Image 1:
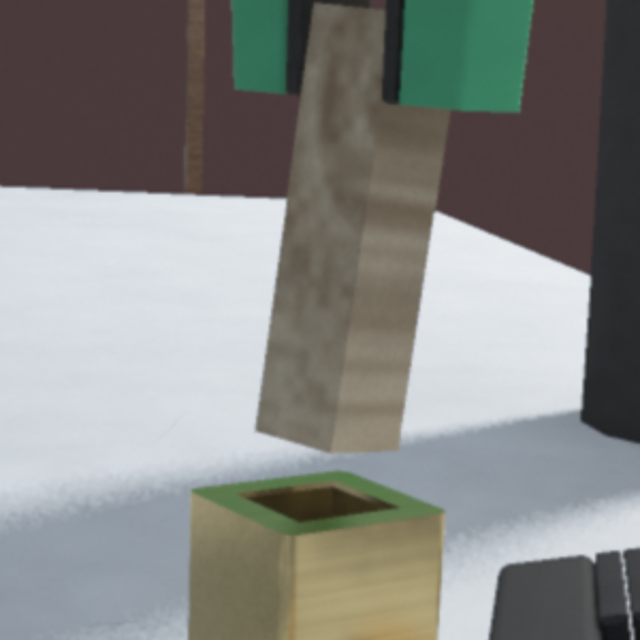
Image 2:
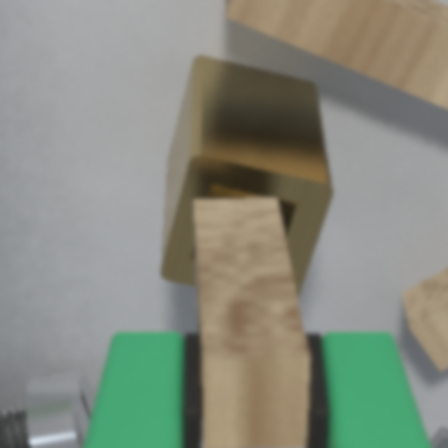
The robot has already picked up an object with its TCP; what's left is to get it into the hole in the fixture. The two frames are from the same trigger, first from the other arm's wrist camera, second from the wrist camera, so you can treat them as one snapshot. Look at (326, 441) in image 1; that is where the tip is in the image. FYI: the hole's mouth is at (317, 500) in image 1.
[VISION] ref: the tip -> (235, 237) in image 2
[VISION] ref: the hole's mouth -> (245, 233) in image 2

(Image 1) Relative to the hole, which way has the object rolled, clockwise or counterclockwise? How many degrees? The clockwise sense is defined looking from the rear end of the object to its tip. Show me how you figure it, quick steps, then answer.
Across its tip, its midline runs from (289, 430) to (365, 452)
Matched to the hole, that would run from (299, 430) to (355, 452)
So it's rolled about 14° counterclockwise
Final answer: Counterclockwise, 14°
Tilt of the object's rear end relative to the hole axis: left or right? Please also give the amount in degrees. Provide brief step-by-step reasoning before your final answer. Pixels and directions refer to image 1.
Tip at (326, 441)
30 mm back along its center line: (360, 209)
If it were straight, that would be at (335, 207)
The difference has a component of 25.3 px right
At about 8.04 px/mm, that's 25.3 / 8.04 = 3.1 mm
Its rear end leans asin(3.1 / 30) = 6° that way, so its tip points left
Final answer: Right, 6°
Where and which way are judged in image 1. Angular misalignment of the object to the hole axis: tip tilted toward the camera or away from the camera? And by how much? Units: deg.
Toward, 4°
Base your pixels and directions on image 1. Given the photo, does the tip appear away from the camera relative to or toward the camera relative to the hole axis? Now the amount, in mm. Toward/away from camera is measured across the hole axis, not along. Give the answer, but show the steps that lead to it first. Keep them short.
Image 1: tip at (326, 441), hole at (317, 500)
Image 2: tip at (235, 237), hole at (245, 233)
Let g be the gap along the axis, d the offset away from image 1's camera, and s the offset to the right in image 1
s ≈ 0.9 mm
In image 1 it looks 7.7 mm out along the axis: 0.97 g + 0.26 d = 7.7
In image 2 it looks 0.5 mm out along the axis: 0.49 g - 0.67 d - 0.55 s = 0.5
Solving: g = 7.0 mm, d = 3.6 mm
Final answer: Away, 3.6 mm
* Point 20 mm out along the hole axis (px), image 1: (323, 346)
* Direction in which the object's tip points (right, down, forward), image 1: [-0.17, 0.97, 0.16]
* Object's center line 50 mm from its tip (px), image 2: (253, 390)
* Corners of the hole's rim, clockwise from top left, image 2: (214, 187), (297, 206), (274, 277), (194, 260)
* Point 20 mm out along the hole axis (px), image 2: (247, 297)
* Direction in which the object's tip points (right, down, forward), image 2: [-0.04, -0.50, 0.87]
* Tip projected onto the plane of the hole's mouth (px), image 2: (234, 216)
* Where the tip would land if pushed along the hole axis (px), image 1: (324, 493)
